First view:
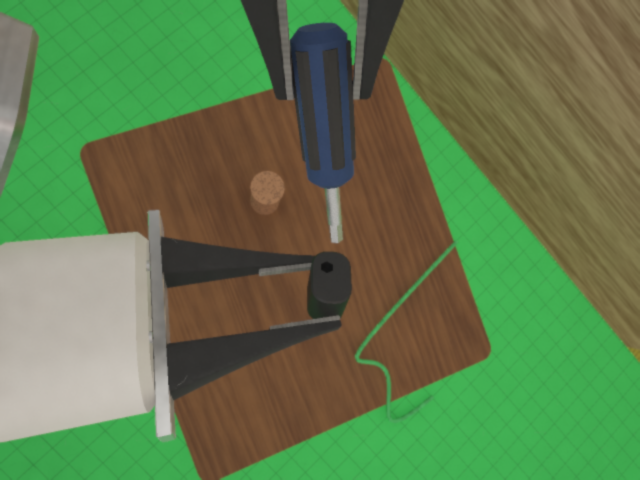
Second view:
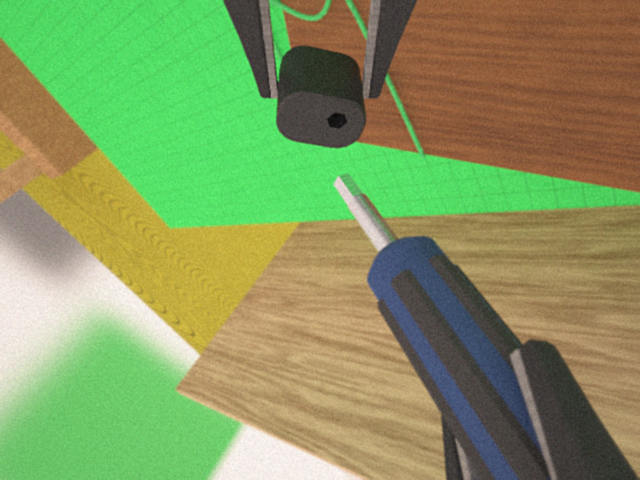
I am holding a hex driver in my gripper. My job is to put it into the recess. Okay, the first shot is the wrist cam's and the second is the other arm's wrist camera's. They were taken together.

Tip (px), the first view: (336, 239)
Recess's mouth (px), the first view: (326, 267)
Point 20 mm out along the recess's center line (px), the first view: (332, 246)
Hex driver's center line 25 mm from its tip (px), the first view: (332, 192)
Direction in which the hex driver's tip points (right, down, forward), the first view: [0.09, 0.78, 0.62]
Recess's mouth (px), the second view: (337, 120)
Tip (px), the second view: (342, 180)
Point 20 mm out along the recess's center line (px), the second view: (340, 164)
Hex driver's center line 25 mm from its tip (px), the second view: (384, 239)
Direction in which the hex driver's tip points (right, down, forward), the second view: [-0.39, -0.69, 0.61]
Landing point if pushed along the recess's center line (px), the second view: (338, 124)
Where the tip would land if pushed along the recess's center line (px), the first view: (329, 266)
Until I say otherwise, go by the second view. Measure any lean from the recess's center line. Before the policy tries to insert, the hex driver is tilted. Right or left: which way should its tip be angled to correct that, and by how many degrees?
Right, 22 degrees
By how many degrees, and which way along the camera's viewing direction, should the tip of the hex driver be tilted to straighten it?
5° toward the camera
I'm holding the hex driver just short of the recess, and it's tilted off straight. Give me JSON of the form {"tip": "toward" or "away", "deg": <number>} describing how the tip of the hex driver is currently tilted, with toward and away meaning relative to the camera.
{"tip": "away", "deg": 5}
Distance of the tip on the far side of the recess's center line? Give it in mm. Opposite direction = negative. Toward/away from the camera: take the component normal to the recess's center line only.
+1
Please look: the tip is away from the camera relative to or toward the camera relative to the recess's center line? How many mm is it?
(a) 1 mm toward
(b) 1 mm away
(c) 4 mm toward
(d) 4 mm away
b
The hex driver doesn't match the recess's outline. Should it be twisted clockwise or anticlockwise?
clockwise
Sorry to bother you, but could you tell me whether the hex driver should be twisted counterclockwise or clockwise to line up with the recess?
Clockwise
